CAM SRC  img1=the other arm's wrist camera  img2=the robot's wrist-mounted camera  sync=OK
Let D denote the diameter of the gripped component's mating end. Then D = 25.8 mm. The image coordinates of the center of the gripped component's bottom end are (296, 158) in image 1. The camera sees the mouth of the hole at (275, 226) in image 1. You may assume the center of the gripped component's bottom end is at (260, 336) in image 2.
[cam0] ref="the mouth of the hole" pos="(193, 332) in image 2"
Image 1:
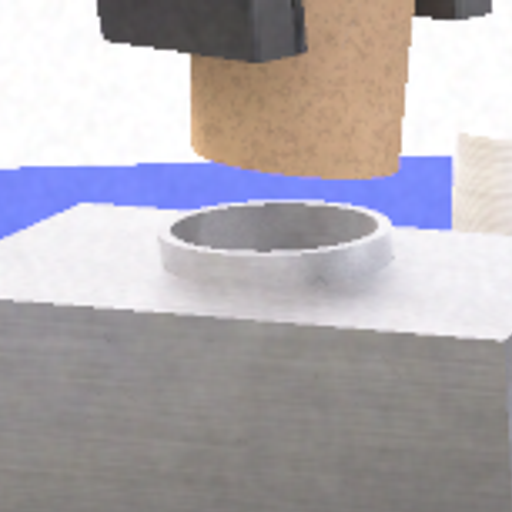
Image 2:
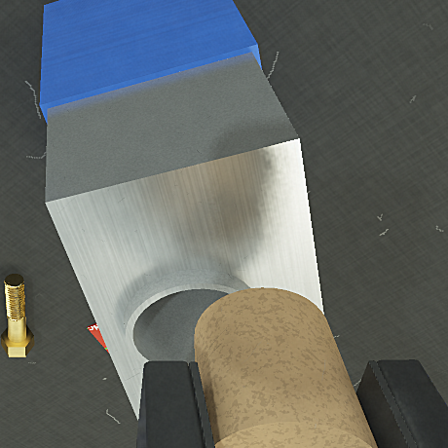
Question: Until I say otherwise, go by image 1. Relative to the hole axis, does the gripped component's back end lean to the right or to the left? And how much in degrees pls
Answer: 7 deg right
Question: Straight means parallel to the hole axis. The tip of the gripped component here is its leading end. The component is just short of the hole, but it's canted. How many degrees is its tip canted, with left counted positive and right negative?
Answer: +7°
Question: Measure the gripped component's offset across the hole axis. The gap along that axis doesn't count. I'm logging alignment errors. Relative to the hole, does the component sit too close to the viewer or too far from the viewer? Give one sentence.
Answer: It sits too close to the viewer.
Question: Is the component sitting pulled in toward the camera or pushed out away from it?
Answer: Pulled in toward the camera, 15.3 mm.
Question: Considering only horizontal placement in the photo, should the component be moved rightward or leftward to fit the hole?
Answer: It should be moved leftward.
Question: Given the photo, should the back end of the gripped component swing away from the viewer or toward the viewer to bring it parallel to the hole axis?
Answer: Toward
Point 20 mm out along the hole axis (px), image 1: (259, 68)
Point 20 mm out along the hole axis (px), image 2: (211, 415)
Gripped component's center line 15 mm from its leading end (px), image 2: (273, 403)
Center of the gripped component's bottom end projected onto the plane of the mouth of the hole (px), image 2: (245, 289)
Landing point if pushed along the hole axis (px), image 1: (305, 255)
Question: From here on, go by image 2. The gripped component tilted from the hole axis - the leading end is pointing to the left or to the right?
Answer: Right
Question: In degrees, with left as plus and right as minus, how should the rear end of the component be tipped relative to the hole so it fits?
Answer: -5°
